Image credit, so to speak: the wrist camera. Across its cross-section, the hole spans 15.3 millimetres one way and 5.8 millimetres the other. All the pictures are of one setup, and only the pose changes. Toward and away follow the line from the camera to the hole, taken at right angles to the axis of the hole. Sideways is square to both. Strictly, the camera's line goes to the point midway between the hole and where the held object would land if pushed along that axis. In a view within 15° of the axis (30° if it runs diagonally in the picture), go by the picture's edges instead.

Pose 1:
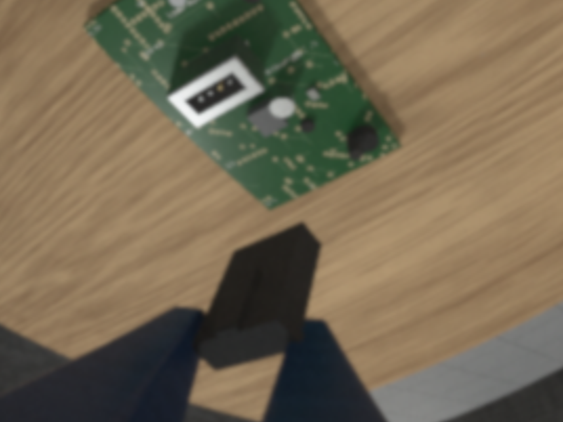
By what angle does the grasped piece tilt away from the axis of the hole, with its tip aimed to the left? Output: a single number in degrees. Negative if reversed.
-16.0

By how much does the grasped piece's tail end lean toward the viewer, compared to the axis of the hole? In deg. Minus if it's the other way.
13.8

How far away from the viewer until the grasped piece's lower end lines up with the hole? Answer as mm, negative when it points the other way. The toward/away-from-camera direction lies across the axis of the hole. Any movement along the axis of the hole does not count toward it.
5

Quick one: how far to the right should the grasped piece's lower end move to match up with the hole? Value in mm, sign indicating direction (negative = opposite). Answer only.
-13

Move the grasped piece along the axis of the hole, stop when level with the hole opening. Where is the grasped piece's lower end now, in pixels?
x=269, y=81

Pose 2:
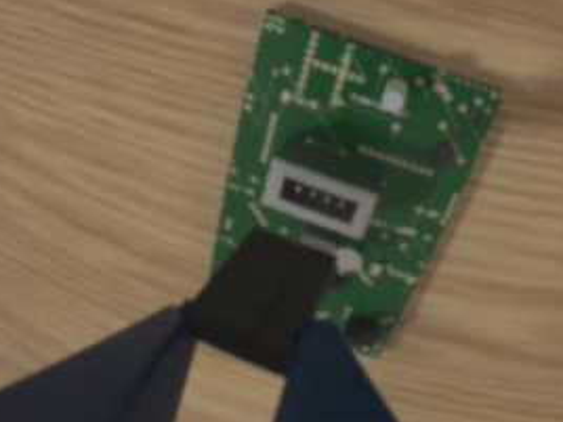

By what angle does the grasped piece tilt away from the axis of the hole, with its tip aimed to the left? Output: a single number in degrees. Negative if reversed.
-6.4

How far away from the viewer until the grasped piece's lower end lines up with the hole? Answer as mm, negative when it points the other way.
0

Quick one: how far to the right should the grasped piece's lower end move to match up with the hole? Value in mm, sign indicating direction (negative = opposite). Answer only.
0

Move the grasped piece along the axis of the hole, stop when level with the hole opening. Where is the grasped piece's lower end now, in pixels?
x=317, y=200

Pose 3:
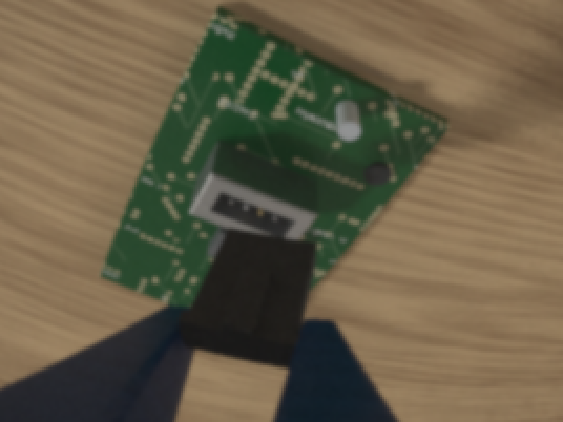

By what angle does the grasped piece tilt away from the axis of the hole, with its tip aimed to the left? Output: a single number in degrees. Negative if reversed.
-11.2

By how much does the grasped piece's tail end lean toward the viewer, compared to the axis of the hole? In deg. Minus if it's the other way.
7.9

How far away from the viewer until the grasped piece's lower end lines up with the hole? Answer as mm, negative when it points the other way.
3

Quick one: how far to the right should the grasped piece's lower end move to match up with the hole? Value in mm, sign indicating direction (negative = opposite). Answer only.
-4

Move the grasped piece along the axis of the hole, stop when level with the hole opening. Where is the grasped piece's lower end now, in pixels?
x=274, y=207

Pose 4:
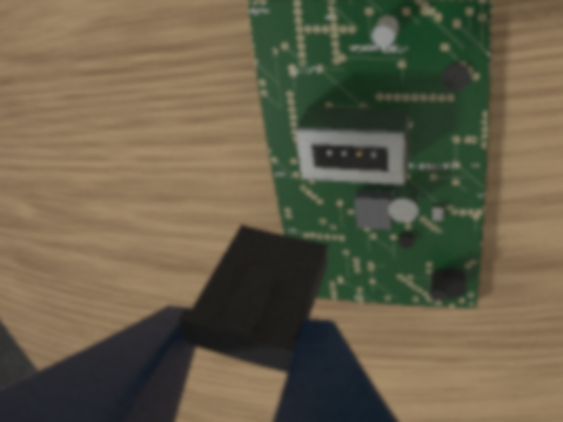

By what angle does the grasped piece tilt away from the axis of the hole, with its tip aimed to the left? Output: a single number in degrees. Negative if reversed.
0.0

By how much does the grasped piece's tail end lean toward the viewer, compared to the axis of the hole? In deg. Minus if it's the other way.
0.0

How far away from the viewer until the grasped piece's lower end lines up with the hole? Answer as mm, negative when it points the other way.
-7

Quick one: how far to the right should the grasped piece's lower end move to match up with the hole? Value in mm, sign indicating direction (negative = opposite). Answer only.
5

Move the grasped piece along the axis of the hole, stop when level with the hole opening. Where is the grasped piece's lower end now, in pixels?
x=317, y=173

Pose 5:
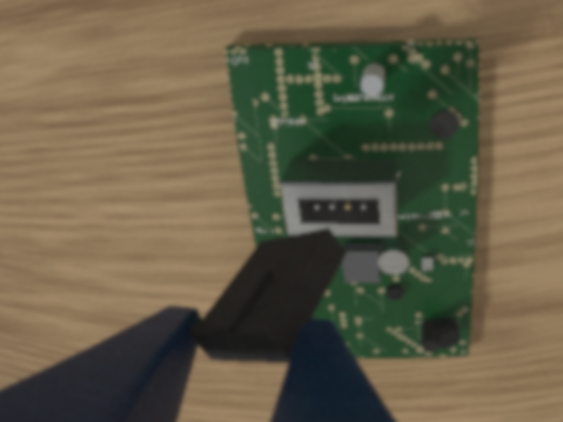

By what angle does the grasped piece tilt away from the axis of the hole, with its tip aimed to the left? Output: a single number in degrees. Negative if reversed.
-12.2

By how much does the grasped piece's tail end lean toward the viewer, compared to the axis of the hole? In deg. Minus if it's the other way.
-10.7

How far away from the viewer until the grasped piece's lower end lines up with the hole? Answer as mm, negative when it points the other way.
0

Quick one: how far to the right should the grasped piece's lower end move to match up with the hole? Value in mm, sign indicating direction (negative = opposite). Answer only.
5

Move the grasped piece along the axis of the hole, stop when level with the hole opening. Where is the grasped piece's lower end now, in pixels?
x=315, y=204

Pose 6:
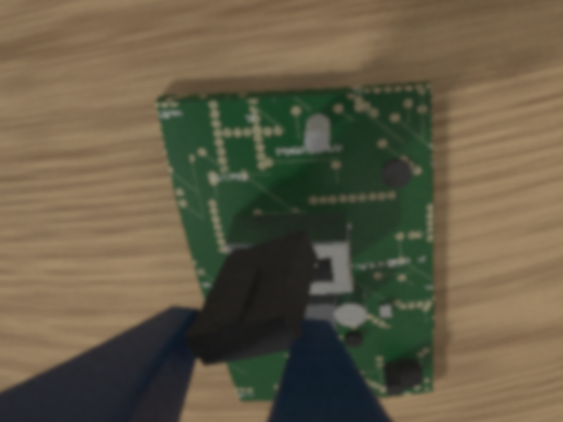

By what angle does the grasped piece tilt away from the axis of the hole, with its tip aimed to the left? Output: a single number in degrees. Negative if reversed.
-5.8

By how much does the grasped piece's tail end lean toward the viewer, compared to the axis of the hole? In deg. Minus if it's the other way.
2.4

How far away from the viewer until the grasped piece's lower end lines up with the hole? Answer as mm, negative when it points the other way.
4

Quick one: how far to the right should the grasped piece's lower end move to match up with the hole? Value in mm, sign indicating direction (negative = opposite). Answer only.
3

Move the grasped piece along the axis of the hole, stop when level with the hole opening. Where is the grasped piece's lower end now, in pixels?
x=272, y=251
